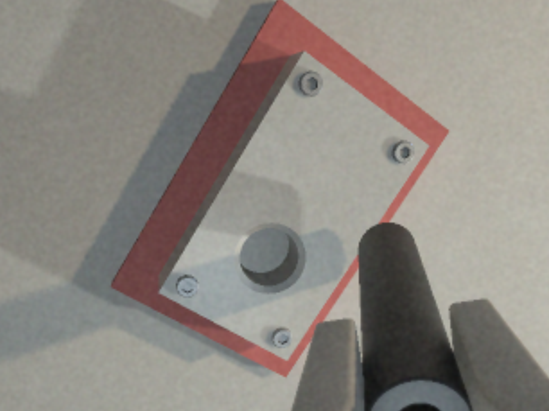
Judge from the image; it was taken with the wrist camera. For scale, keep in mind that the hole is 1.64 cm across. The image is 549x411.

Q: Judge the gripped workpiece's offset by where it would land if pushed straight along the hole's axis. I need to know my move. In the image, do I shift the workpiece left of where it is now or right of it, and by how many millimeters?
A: Left of it, 29.1 mm
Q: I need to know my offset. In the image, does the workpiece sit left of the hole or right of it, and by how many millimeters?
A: Right of it, 29.1 mm
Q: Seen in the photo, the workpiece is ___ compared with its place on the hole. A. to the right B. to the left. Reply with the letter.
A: A
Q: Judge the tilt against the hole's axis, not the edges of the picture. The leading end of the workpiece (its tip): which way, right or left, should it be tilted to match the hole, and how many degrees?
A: Left, 16°
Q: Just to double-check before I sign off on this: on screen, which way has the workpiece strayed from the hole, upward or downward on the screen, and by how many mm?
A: Upward, 3.6 mm
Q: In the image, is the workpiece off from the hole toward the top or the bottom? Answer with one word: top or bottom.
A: top
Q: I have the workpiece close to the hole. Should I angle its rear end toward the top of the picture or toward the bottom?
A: Top
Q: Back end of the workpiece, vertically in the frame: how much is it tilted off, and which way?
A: 3°, down
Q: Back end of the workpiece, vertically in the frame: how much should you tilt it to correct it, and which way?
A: 3°, up
